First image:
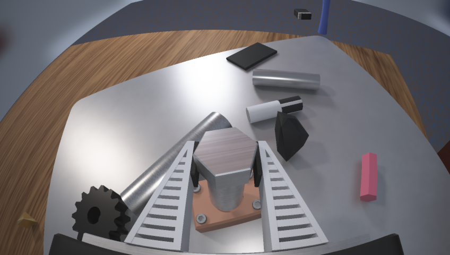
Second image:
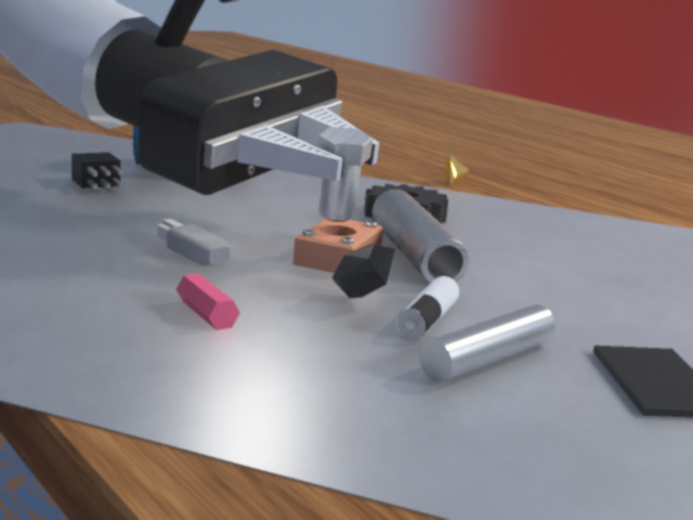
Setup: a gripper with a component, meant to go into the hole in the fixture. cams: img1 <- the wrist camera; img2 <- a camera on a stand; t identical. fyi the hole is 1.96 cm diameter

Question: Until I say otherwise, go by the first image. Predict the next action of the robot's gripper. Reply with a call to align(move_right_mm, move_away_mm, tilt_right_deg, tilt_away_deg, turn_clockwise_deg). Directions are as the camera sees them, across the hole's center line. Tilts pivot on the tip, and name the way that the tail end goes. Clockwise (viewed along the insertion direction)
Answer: align(0.8, 2.1, -9, -5, 0)
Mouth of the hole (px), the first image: (227, 197)
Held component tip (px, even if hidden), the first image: (226, 197)
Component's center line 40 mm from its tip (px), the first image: (226, 156)
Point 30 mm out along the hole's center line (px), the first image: (221, 178)
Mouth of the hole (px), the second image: (338, 230)
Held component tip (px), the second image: (336, 215)
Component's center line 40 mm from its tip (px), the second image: (345, 145)
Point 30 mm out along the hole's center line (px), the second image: (342, 175)
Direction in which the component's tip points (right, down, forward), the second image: [-0.12, 0.88, 0.46]
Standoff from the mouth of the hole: 7.6 mm
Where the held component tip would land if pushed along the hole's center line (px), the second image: (334, 229)
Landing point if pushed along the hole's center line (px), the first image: (227, 201)
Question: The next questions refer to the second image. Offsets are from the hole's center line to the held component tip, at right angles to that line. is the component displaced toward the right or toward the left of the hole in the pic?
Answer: toward the left
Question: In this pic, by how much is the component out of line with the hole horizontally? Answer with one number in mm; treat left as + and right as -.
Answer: +1.8 mm
